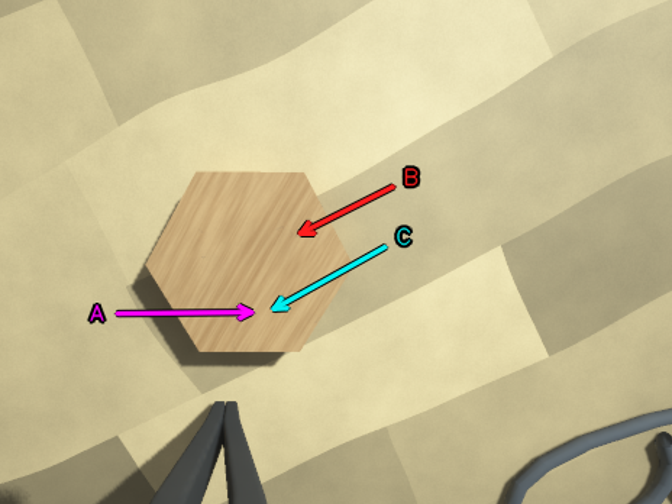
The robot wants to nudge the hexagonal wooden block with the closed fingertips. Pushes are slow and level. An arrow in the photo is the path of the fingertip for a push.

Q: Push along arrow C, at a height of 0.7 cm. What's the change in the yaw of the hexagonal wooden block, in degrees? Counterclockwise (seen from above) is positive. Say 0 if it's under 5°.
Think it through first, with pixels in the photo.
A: The push goes from (385, 247) to (274, 308).
In the photo, it goes mostly left.
The center of mass is at (250, 263).
The push's line passes below the center of mass.
Pushing left, below the center of mass, turns it clockwise.
Answer: -33
